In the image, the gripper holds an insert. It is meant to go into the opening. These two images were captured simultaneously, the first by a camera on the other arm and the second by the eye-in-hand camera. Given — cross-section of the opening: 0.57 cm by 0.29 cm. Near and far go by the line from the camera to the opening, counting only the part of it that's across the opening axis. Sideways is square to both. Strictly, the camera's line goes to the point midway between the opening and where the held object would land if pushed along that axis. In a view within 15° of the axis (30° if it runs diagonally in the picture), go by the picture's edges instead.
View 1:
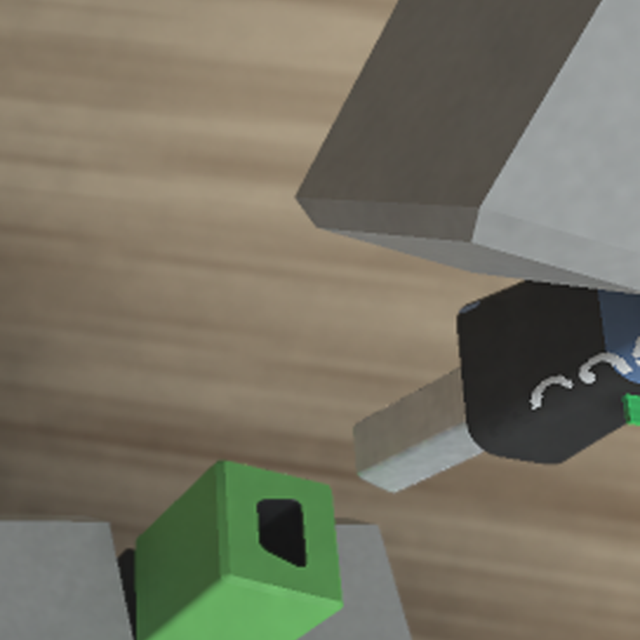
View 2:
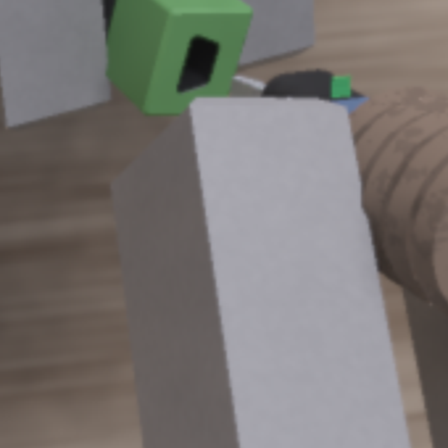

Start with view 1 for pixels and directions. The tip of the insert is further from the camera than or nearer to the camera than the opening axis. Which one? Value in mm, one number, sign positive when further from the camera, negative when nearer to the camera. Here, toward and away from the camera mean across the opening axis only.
0.1
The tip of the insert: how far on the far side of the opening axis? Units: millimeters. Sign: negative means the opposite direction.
0.1
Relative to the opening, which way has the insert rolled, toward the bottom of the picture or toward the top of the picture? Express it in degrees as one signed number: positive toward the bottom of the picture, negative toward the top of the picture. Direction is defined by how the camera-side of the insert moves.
8
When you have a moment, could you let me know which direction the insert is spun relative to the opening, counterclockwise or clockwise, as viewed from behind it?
Counterclockwise
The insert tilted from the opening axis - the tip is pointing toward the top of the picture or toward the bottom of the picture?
up
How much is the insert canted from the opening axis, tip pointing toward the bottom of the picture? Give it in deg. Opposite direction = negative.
-11
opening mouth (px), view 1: [281, 528]
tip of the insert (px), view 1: [372, 453]
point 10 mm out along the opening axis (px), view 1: [392, 437]
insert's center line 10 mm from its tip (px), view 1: [525, 375]
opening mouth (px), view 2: [199, 64]
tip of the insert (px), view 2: [243, 103]
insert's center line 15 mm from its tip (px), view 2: [334, 147]
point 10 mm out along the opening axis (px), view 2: [253, 110]
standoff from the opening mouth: 8.4 mm
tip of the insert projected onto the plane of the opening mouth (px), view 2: [198, 64]
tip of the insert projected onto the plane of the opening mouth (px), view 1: [281, 528]
